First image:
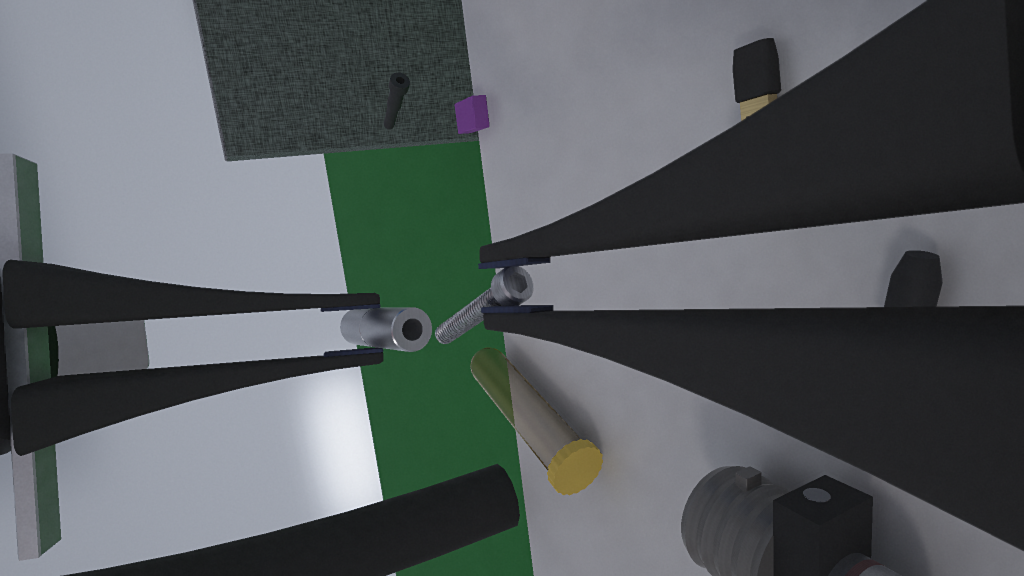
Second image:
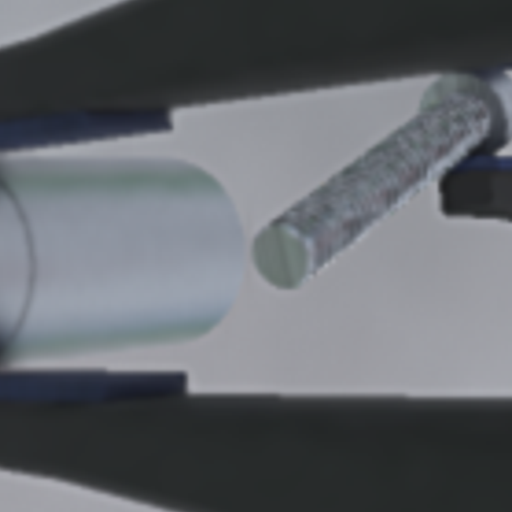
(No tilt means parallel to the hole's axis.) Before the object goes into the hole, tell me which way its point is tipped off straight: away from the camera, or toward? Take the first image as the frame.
Away

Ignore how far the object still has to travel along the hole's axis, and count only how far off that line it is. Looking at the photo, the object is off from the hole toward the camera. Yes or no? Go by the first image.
No

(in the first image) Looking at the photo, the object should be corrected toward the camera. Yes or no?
Yes

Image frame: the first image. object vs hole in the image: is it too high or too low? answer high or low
low

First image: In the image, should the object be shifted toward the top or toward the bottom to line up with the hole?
Toward the top

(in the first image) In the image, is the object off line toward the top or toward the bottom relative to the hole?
Toward the bottom

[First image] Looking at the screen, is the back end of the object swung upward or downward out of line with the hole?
upward
